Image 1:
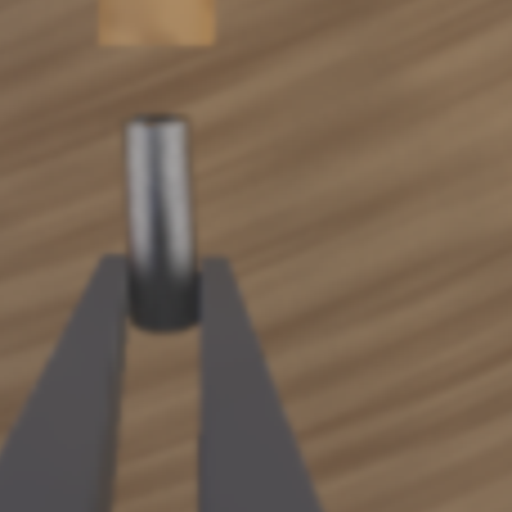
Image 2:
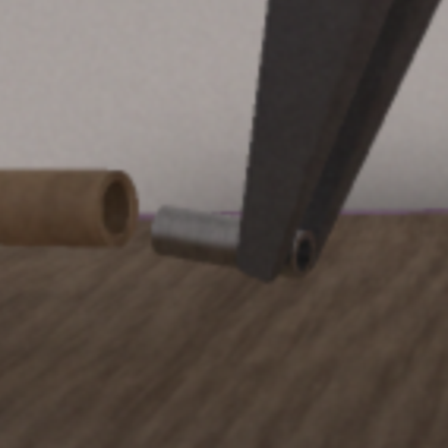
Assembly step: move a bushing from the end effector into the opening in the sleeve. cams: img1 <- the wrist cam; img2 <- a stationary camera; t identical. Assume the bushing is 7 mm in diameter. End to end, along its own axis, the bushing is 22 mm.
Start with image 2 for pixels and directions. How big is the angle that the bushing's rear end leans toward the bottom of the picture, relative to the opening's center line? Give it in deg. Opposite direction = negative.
7.6
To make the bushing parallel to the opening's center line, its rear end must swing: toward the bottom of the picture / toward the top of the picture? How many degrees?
7.6° up
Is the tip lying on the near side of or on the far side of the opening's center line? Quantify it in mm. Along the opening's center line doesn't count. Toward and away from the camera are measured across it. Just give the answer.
0.3 mm to the far side
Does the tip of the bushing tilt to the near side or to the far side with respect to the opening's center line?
near side
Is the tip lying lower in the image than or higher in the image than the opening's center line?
lower
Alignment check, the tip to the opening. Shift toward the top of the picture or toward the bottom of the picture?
up
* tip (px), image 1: (155, 118)
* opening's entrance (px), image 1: (155, 45)
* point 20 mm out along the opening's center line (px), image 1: (153, 249)
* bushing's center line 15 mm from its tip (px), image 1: (162, 262)
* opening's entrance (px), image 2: (117, 208)
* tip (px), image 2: (163, 230)
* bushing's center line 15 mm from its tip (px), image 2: (260, 246)
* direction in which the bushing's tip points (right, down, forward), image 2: [-0.90, -0.17, 0.39]
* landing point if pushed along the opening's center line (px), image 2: (118, 229)
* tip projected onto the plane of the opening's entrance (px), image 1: (156, 45)
